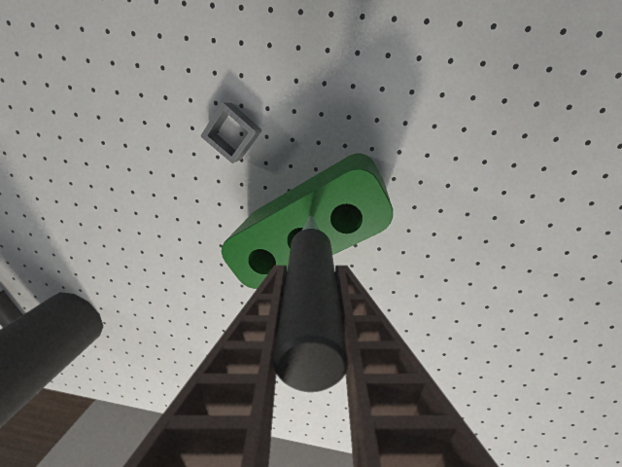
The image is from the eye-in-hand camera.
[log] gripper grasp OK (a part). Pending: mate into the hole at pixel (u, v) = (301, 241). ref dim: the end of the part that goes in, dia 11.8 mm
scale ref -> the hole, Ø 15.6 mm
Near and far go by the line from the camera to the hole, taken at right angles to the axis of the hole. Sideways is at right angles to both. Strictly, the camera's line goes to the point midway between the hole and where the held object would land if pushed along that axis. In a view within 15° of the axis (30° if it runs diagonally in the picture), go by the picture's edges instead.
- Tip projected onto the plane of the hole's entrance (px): (311, 217)
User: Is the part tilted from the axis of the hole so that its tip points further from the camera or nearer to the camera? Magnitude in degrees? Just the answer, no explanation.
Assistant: Further, 4 deg
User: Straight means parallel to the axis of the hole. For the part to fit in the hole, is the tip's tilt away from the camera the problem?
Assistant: Yes
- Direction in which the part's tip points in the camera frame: [0.00, -0.38, 0.92]
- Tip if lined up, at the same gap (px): (301, 241)
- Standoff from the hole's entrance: 0 mm
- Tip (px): (311, 218)
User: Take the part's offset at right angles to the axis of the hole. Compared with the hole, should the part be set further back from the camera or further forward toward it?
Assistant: Further back
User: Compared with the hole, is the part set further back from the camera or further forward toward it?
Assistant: Further forward
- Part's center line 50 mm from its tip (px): (311, 268)
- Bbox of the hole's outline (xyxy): [287, 227, 316, 255]
